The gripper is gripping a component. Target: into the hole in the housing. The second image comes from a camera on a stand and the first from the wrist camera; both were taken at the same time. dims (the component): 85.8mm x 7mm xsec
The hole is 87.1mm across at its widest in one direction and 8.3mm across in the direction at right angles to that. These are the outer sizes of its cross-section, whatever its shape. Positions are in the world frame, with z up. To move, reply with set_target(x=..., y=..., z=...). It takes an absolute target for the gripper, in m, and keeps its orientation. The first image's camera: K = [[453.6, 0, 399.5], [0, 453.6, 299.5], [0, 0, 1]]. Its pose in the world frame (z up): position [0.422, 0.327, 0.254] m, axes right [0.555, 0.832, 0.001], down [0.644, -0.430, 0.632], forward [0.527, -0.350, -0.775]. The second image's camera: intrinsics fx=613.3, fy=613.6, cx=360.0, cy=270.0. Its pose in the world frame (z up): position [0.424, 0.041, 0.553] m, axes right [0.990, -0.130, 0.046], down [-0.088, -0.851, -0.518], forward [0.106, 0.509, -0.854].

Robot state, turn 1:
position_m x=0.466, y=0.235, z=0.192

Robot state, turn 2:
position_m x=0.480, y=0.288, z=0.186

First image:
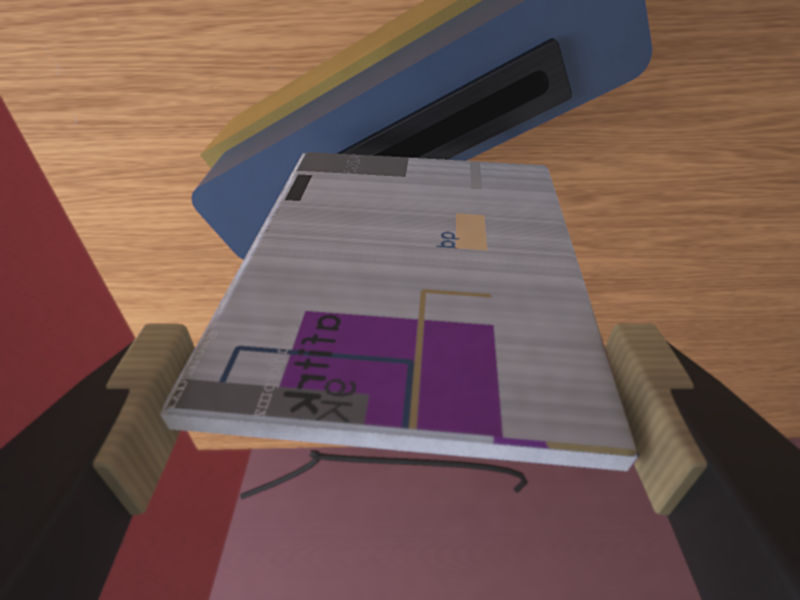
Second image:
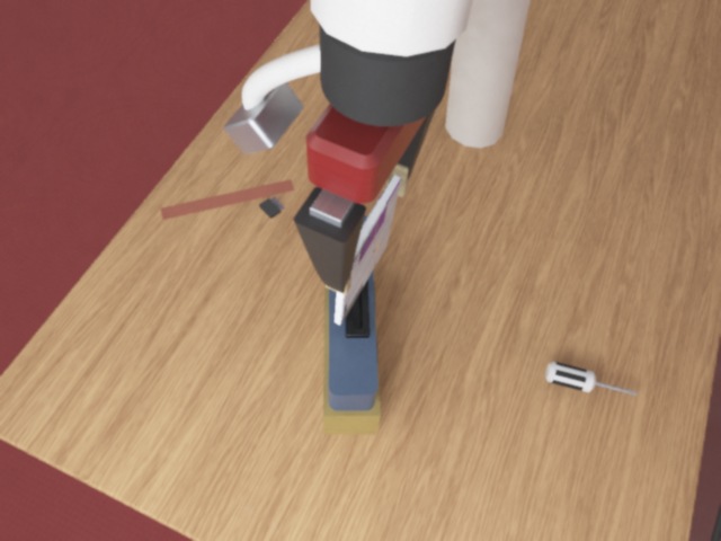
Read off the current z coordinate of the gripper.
0.186 m
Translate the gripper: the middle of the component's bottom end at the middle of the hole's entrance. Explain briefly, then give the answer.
Now at x=0.480, y=0.288, z=0.186
Move by x=-0.003, y=0.005, z=-0.013
x: 0.480 - 0.003 = 0.477
y: 0.288 + 0.005 = 0.293
z: 0.186 - 0.013 = 0.173
=> set_target(x=0.477, y=0.293, z=0.173)
